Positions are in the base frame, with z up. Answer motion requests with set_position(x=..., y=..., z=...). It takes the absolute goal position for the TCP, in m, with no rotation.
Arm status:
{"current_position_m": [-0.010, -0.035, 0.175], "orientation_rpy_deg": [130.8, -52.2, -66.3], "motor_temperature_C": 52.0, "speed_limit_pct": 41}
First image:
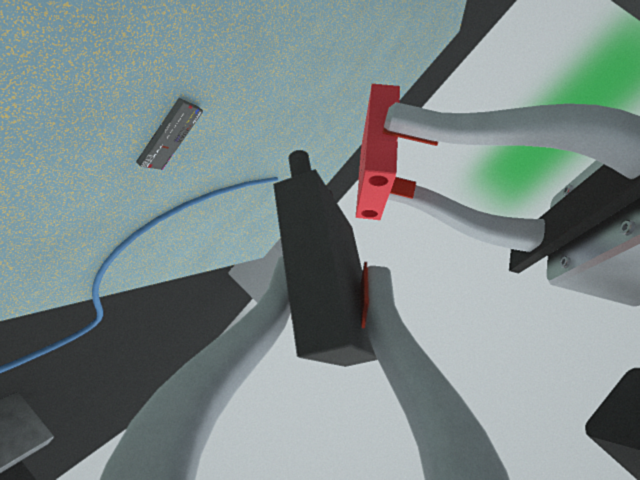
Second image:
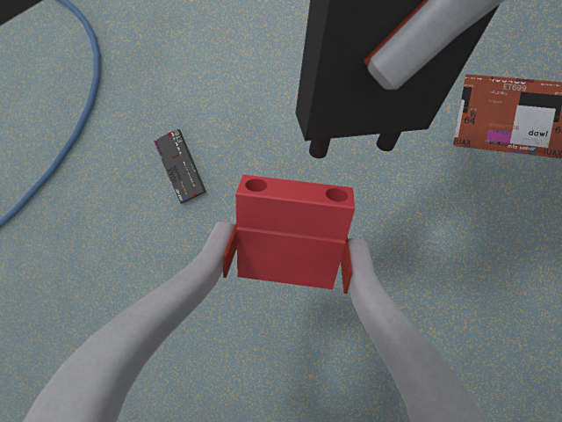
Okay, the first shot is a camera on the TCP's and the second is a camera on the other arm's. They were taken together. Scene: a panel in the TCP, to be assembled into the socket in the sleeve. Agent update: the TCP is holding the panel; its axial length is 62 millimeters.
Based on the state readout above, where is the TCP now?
[-0.010, -0.035, 0.175]
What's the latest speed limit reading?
41%
